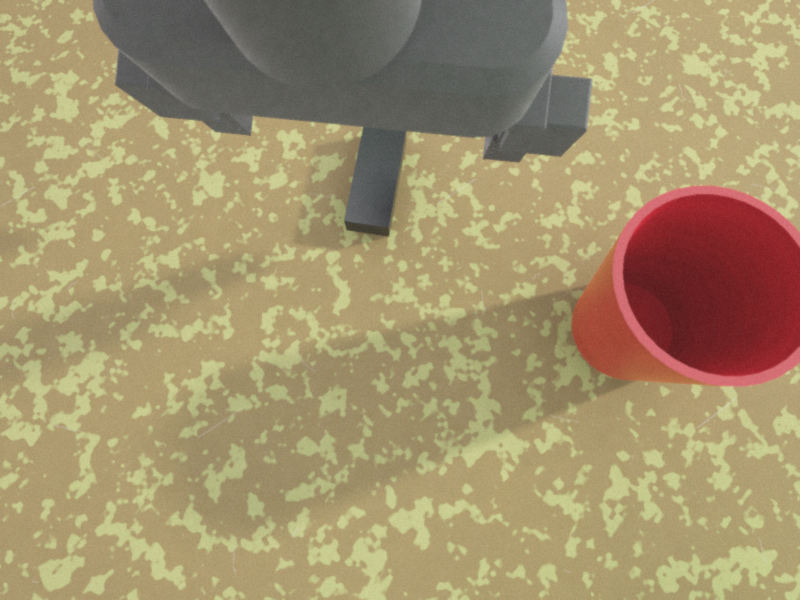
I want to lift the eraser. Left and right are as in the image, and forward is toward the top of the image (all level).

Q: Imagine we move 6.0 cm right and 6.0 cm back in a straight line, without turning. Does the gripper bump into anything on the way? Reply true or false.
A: true
